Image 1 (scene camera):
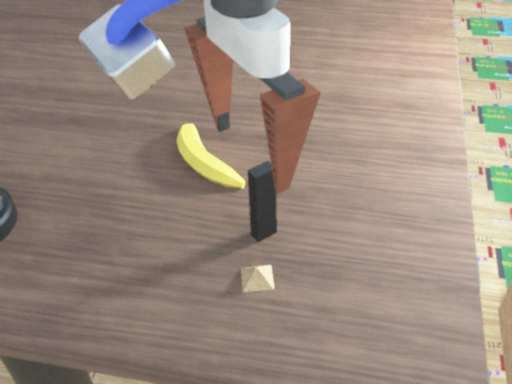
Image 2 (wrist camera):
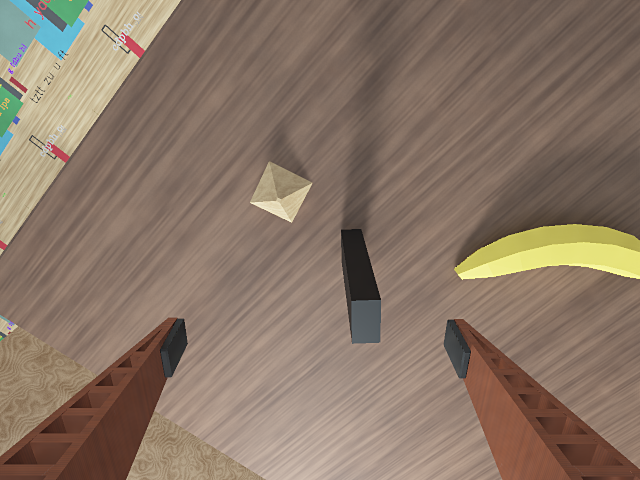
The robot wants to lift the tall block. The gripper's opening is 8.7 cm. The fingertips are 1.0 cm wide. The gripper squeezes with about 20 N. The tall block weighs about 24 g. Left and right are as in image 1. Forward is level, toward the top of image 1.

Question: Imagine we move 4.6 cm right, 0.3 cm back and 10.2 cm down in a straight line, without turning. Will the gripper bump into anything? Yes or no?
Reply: Yes
